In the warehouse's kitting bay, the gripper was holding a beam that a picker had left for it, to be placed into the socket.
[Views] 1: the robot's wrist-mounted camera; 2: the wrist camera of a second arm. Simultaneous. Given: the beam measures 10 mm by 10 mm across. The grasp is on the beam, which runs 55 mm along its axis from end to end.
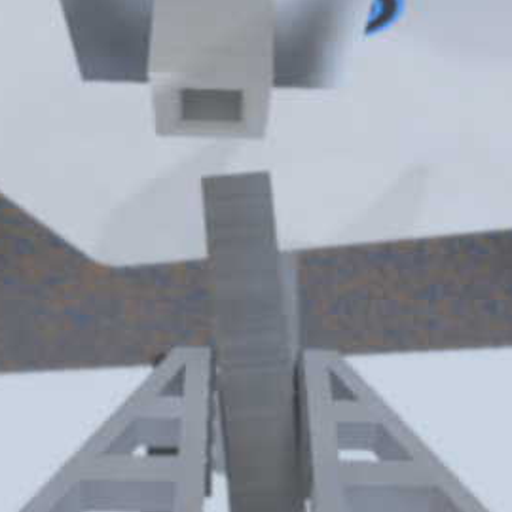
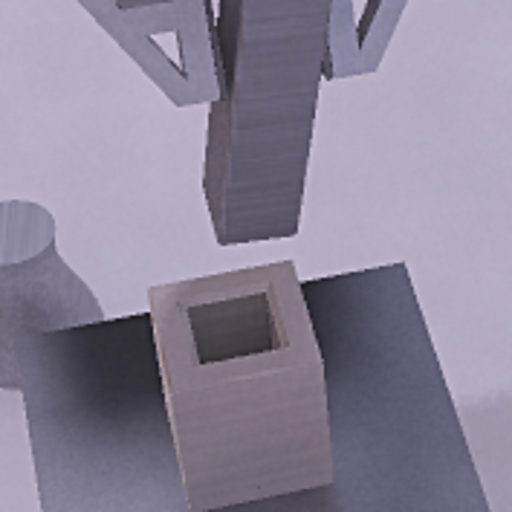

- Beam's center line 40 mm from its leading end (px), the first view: x=262, y=468

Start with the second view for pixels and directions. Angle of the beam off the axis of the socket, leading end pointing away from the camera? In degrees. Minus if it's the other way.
11

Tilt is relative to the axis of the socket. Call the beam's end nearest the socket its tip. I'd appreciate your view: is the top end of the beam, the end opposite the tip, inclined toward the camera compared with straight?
Yes

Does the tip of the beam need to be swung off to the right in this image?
Yes.
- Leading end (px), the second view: x=249, y=208

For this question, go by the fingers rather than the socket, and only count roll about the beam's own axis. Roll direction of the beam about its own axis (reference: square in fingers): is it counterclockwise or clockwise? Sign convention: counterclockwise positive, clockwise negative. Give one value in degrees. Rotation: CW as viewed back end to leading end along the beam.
1
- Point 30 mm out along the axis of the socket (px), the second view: x=209, y=145
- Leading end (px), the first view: x=235, y=182
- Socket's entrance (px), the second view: x=232, y=322
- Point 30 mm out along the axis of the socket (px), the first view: x=202, y=286

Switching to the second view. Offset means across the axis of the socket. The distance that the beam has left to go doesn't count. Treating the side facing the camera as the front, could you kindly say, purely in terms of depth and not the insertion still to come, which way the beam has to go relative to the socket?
Toward the front

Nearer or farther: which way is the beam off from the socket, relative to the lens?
Farther
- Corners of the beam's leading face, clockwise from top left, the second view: x=201, y=181, x=280, y=171, x=298, y=235, x=218, y=246
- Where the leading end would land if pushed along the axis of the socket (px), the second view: x=260, y=294
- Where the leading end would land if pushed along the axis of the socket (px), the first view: x=237, y=97
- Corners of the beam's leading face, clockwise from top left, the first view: x=200, y=176, x=270, y=170, x=267, y=187, x=203, y=193
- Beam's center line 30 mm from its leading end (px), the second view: x=268, y=49
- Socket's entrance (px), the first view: x=210, y=109
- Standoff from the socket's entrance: 15.1 mm

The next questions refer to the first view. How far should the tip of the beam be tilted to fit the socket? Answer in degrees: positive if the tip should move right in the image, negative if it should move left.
+7°

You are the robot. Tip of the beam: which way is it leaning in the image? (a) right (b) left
b
